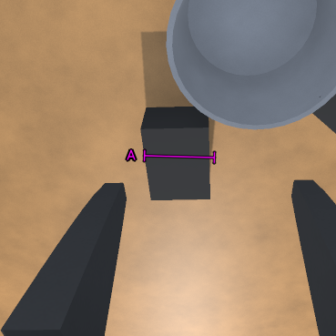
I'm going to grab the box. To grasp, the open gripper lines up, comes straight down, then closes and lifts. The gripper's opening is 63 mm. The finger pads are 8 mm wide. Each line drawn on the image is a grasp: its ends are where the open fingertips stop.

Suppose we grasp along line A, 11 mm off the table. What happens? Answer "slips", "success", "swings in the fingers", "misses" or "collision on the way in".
success
